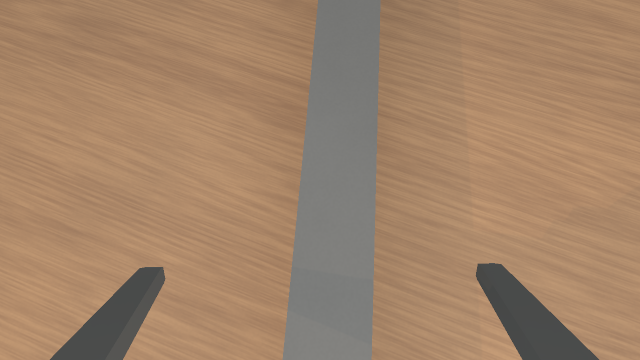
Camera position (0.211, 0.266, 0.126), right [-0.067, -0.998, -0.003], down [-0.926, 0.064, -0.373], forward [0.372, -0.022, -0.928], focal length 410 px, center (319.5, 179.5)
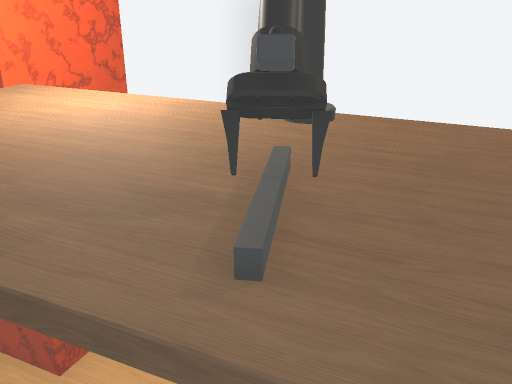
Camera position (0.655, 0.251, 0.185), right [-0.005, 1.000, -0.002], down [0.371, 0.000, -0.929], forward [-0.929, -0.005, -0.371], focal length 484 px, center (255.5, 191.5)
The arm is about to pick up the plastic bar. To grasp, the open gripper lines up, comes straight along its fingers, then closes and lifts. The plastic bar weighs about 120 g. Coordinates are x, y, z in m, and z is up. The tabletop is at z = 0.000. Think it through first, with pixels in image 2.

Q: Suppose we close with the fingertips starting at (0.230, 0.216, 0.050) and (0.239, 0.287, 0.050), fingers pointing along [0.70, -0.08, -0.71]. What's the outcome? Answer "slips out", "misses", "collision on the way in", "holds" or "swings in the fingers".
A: Open fingertips: (220, 156) and (299, 159)
Their height above the table: 0.050 m
Way in: clear.
Between the pads: nothing. They close 0.032 m to the side of it.
Answer: misses
